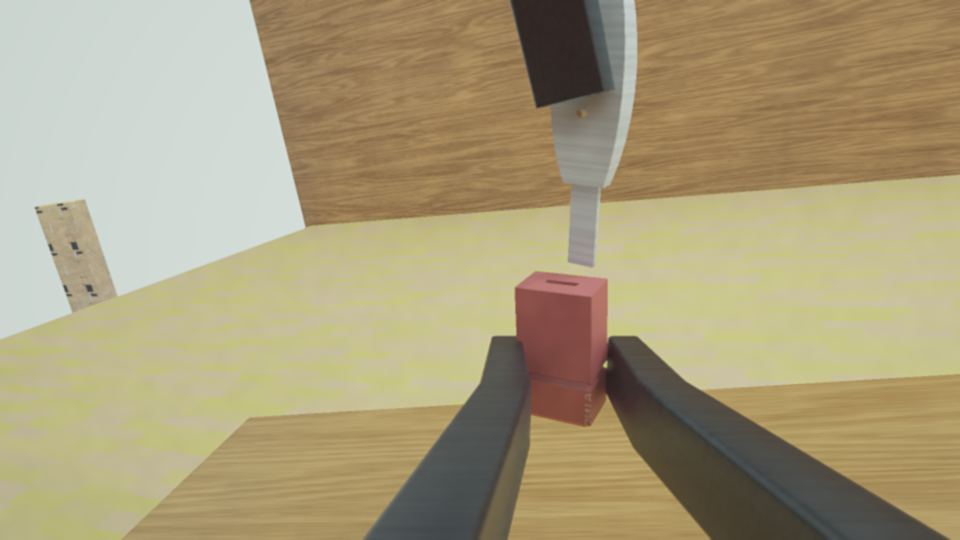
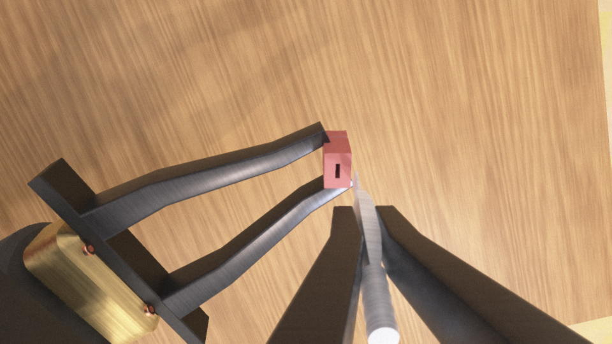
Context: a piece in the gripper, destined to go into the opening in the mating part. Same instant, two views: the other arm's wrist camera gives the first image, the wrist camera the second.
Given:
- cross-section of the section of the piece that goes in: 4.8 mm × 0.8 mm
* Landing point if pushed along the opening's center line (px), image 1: [581, 273]

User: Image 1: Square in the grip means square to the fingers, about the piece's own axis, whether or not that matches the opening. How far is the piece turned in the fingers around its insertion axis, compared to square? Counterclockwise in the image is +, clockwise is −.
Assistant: -8.4°

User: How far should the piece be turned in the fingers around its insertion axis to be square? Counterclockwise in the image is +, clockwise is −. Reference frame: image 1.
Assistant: 8.4°
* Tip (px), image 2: [354, 176]
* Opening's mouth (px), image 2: [337, 171]
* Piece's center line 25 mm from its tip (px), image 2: [362, 221]
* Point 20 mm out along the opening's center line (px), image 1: [560, 159]
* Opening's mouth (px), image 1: [561, 282]
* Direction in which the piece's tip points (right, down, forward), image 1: [0.00, 0.94, 0.35]
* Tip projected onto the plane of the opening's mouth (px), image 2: [354, 174]

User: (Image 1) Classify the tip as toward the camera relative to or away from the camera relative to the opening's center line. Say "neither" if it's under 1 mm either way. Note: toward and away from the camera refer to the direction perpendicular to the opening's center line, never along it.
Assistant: Away

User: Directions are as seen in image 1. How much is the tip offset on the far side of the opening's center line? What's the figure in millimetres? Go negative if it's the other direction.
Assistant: 4.8

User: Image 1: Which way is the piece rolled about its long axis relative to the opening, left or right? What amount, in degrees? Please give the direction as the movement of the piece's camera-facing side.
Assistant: 8.2° left

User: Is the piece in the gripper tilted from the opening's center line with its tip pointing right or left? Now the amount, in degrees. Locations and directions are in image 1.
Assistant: 3.3° left

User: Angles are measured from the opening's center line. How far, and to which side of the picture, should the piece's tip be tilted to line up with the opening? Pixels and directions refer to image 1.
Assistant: 3.3° to the right
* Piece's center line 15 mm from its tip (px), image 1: [586, 176]
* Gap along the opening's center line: 1.5 mm
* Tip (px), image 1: [581, 264]
